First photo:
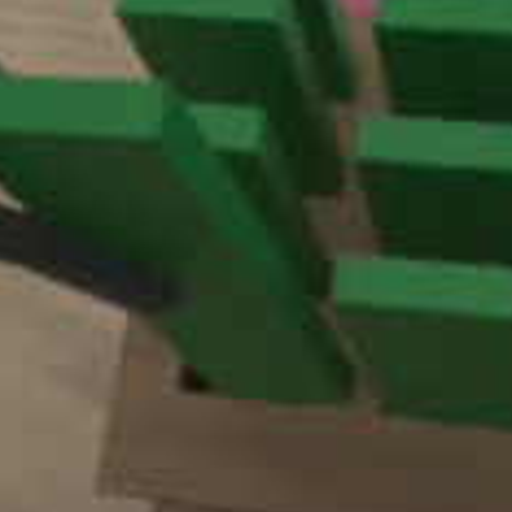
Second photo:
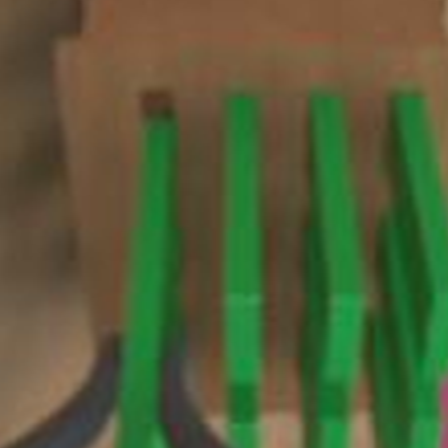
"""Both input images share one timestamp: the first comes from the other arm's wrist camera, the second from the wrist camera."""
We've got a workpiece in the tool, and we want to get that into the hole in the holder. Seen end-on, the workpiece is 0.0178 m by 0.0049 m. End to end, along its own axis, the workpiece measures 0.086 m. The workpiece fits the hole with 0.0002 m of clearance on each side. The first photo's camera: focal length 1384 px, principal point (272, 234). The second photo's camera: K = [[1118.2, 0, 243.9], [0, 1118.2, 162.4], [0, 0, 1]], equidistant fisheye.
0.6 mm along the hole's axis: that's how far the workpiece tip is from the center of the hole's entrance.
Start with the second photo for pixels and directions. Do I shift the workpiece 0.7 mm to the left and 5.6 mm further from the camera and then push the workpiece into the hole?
No. That move goes the wrong way. Tilt the workpiece's tail end 2.9° further from the camera, pivoting on its tip. Shift the workpiece 0.7 mm to the left and 5.6 mm nearer to the camera. Then push it straight in.

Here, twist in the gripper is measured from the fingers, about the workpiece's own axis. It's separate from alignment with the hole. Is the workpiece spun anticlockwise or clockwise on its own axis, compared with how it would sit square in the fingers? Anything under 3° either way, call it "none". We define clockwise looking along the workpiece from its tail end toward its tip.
none
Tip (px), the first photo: (288, 382)
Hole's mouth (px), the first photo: (247, 378)
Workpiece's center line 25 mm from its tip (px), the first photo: (243, 329)
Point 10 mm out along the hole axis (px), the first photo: (232, 360)
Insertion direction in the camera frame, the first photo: [0.17, 0.33, 0.93]
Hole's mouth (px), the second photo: (158, 132)
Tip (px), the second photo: (160, 159)
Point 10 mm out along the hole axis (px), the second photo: (155, 166)
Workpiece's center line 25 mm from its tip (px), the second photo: (154, 245)
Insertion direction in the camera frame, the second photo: [-0.01, -0.61, 0.79]
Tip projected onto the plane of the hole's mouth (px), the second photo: (160, 157)
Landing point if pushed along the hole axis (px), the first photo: (289, 383)

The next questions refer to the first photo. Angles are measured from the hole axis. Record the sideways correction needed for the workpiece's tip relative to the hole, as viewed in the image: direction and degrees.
Left, 2.7°

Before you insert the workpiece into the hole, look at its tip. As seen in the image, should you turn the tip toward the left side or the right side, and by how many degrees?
The left side, 2.7 degrees
